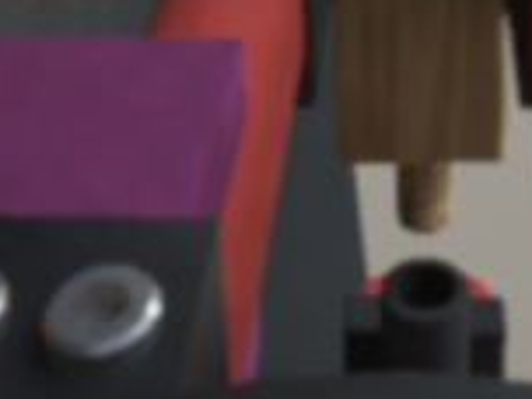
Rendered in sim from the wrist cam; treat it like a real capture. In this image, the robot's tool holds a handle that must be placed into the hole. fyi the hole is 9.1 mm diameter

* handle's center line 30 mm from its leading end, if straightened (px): (426, 22)
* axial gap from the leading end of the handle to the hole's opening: 8.9 mm
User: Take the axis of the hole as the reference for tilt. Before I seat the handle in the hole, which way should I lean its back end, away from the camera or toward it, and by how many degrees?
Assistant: Toward the camera, by 2 degrees.
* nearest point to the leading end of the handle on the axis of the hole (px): (425, 231)
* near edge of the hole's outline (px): (424, 310)
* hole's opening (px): (425, 286)
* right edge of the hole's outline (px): (457, 286)
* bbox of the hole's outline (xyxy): [392, 263, 457, 310]
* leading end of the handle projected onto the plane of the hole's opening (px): (423, 272)
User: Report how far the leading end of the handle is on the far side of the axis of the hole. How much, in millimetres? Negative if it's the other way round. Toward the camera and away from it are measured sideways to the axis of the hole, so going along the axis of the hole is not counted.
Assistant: 2.7
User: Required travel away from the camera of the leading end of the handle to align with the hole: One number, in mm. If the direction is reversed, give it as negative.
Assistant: -2.7
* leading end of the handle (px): (424, 218)
